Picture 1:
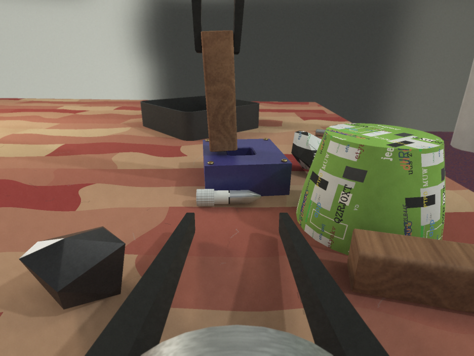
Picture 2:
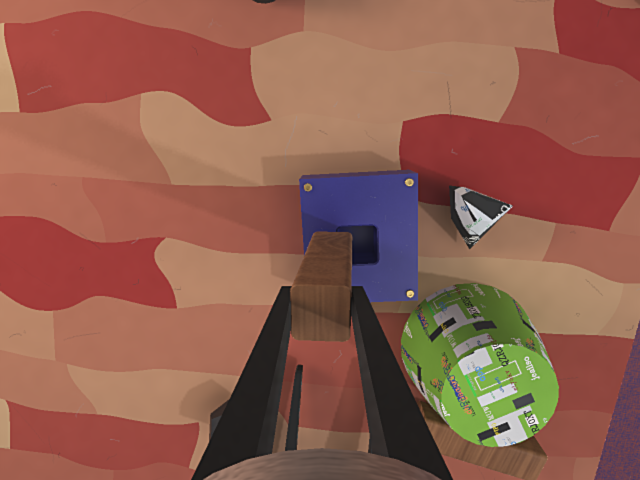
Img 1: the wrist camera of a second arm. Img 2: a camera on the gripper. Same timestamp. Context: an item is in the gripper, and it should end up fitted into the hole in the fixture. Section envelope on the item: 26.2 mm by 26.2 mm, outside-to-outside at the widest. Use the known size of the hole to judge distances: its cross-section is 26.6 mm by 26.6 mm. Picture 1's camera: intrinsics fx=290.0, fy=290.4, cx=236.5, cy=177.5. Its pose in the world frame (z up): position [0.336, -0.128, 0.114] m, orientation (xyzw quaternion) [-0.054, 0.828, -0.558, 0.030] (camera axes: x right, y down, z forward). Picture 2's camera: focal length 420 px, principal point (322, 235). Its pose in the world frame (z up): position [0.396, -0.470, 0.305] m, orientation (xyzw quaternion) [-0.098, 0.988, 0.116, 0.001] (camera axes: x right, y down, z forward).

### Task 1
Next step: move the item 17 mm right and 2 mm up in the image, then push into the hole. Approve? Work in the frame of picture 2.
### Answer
No. Swing the item's tail end 3° right, pivoting on its tip. Roll it 3° counterclockwise, as seen from its tail end. Then make that move, and guide it straight in.
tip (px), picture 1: (223, 147)
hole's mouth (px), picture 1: (240, 151)
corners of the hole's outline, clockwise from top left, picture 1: (225, 147), (251, 147), (256, 154), (228, 155)
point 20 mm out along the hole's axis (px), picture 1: (240, 131)
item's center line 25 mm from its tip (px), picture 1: (221, 121)
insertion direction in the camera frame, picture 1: [-0.01, 0.93, 0.38]
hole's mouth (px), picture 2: (357, 245)
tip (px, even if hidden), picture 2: (332, 250)
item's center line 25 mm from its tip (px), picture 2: (330, 261)
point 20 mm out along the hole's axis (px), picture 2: (359, 253)
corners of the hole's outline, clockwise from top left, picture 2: (337, 227), (377, 225), (378, 263), (338, 265)
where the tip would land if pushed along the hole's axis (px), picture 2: (332, 249)
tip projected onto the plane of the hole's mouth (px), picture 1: (223, 151)
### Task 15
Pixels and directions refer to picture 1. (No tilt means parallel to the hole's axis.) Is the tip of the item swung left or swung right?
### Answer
It's swung right.
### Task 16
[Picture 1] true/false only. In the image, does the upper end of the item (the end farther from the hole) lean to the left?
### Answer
true
